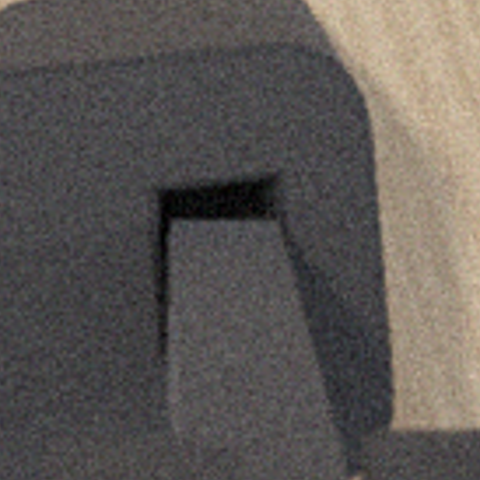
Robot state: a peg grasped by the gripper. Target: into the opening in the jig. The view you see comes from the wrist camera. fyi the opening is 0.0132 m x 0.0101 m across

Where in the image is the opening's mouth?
[221, 265]
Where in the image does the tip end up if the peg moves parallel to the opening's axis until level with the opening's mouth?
[223, 293]
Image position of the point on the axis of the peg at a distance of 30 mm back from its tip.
[240, 418]
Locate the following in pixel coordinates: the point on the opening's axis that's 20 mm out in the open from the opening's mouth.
[232, 338]
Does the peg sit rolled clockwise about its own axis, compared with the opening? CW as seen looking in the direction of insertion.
yes
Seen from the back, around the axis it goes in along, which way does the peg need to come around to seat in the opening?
Counterclockwise
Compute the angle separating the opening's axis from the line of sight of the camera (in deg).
15.1°
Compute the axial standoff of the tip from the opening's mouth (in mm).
0.1 mm
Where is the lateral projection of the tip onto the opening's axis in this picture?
[221, 266]
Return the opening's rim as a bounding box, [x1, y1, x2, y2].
[154, 179, 288, 352]
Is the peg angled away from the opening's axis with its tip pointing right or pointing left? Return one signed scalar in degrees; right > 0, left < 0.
0.0
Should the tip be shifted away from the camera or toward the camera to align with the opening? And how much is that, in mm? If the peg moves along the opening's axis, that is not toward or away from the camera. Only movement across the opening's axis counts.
toward, 2.3 mm
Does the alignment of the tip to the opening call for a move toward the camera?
yes
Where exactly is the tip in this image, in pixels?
[223, 294]
